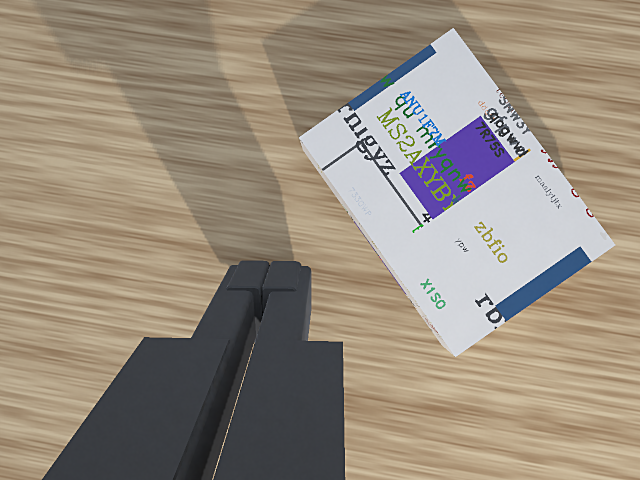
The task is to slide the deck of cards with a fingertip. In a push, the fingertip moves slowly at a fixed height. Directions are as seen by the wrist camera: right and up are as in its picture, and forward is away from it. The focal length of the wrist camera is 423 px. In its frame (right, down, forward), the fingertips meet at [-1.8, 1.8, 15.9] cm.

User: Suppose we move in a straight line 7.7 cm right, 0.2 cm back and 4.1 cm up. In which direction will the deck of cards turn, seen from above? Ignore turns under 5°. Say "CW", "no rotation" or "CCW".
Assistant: no rotation

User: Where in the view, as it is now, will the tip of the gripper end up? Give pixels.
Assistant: [478, 177]

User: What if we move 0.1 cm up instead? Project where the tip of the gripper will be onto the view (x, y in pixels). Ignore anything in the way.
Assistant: [271, 283]

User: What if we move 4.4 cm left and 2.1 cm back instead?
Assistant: [127, 294]
